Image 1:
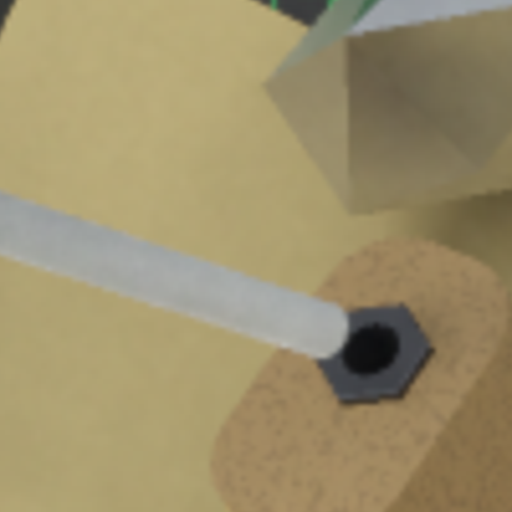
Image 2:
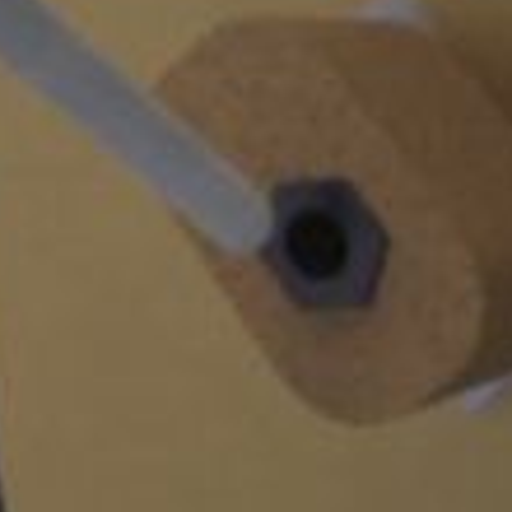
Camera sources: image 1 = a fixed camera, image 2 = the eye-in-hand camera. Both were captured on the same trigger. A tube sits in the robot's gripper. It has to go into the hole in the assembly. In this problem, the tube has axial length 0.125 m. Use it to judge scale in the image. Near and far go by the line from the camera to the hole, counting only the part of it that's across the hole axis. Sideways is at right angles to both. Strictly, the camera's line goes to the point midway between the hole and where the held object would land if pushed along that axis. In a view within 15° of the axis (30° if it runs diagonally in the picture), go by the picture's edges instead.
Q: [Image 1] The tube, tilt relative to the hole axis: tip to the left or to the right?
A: Right
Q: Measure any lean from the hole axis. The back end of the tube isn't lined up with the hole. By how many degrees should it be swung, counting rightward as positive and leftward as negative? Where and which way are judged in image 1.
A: +27°
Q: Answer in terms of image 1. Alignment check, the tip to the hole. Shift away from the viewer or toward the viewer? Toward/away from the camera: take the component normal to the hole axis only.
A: Away
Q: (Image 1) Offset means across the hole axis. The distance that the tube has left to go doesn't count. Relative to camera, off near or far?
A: Near
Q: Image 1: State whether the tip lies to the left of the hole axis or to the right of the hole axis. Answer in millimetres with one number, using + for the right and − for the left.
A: -3
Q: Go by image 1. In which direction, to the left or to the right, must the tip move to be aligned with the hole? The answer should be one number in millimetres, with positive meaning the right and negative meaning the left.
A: 3
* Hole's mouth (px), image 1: (370, 349)
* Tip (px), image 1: (326, 331)
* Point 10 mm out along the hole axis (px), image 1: (347, 311)
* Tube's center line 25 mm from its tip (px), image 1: (183, 283)
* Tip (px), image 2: (243, 221)
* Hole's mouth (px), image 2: (315, 244)
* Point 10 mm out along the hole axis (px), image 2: (272, 253)
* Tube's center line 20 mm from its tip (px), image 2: (147, 139)
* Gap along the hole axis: 11 mm
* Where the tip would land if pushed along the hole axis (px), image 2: (293, 213)
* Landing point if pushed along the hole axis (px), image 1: (353, 374)
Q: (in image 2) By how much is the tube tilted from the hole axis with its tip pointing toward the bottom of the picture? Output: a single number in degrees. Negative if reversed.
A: 26
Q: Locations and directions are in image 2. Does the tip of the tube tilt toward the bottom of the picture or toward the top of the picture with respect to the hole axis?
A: Down
